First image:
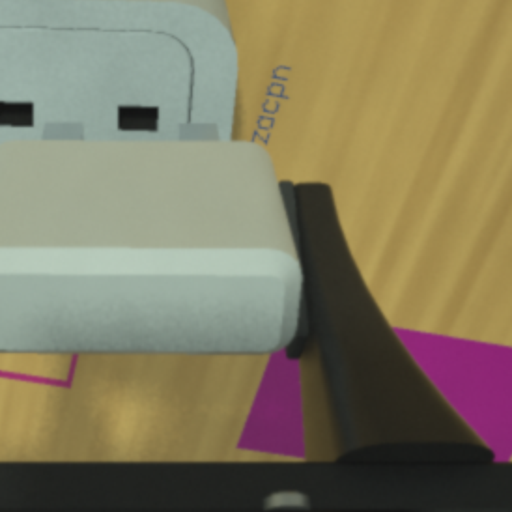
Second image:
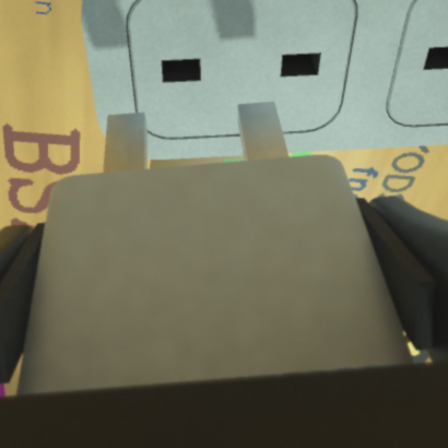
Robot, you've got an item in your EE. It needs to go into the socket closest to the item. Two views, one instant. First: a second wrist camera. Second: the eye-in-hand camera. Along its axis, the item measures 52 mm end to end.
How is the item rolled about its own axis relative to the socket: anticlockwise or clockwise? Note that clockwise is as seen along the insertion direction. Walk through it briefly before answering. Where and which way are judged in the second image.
Across its tip, its midline runs from [109, 122] to [273, 108]
Matched to the socket, that would run from [109, 119] to [273, 110]
So it's rolled about 2° anticlockwise
=> anticlockwise

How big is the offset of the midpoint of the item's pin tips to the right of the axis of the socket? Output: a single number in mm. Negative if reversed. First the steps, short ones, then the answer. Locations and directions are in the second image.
Tip at [191, 115], socket at [241, 67]
Gap along the axis ≈ 10.4 mm
Pushed straight in, it lands at [189, 81]
Its miss has a component of 53.5 px to the left
Scale that way ≈ 5.41 px/mm
Offset = 53.5 / 5.41 = 9.9 mm
=> -9.9

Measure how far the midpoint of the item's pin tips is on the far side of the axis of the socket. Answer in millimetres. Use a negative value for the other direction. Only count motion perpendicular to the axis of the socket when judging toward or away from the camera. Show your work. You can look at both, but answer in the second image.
The second image: tip at [191, 115], socket at [241, 67]
The first image: tip at [130, 132], socket at [75, 116]
Let g be the gap along the axis, d the offset away from the second image's camera, and s the offset to the right in the second image
s ≈ -9.9 mm
In the second image it looks 6.1 mm out along the axis: 0.54 g + 0.84 d + 0.07 s = 6.1
In the first image it looks 1.6 mm out along the axis: 0.44 g - 0.88 d + 0.19 s = 1.6
Solving: g = 10.5 mm, d = 1.3 mm
=> 1.3

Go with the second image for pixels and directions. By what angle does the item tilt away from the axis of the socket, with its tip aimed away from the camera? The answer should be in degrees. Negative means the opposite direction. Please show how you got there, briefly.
Tip at [191, 115]
30 mm back along its center line: [204, 258]
If it were straight, that would be at [202, 252]
The difference has a component of 7.2 px further from the camera
At about 4.89 px/mm, that's 7.2 / 4.89 = 1.5 mm
Its rear end leans asin(1.5 / 30) = 3° that way, so its tip points nearer to the camera
=> -3
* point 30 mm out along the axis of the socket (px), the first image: [65, 204]
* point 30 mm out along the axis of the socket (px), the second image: [265, 180]
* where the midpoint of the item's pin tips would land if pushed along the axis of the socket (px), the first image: [131, 105]

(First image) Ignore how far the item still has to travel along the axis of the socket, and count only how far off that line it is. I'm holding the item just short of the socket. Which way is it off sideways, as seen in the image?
Right.

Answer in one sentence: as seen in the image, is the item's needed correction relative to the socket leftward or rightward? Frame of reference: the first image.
Its needed correction is leftward.
